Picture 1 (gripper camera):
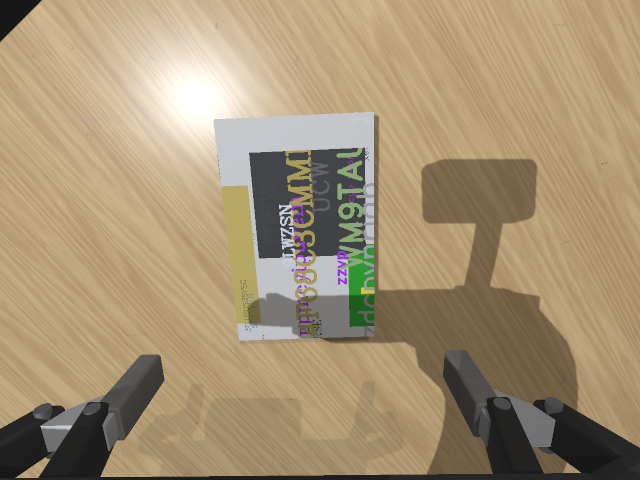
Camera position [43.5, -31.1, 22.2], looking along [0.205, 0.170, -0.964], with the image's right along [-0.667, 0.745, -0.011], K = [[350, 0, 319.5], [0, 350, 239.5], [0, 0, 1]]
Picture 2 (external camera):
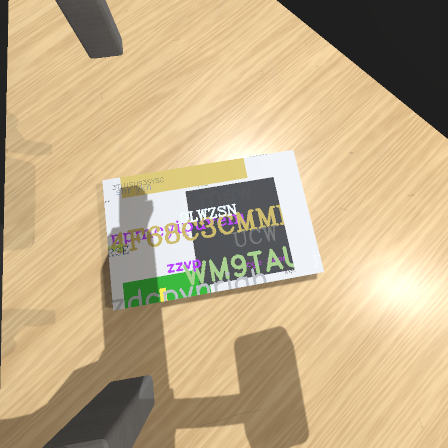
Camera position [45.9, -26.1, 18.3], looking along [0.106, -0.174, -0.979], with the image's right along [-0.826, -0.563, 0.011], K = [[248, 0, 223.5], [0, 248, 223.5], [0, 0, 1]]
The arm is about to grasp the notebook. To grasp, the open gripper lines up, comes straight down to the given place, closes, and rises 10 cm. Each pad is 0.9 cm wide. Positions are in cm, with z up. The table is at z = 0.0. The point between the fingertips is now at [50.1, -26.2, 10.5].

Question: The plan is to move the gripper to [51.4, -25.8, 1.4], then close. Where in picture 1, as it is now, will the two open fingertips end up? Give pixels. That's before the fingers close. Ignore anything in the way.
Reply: [220, 297] and [387, 294]

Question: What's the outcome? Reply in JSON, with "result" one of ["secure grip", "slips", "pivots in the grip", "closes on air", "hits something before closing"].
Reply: {"result": "closes on air"}

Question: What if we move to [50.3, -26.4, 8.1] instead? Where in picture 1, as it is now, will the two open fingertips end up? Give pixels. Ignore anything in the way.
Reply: [181, 335] and [420, 331]

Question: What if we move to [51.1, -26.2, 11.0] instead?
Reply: [142, 392] and [427, 388]

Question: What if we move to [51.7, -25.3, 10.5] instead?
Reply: [159, 406] and [430, 403]

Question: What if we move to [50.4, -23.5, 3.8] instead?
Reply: [249, 326] and [434, 323]

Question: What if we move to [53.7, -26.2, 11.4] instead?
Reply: [99, 442] and [380, 439]

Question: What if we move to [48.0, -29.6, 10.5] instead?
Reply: [119, 275] and [421, 269]

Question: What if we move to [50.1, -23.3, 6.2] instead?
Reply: [246, 349] and [454, 346]
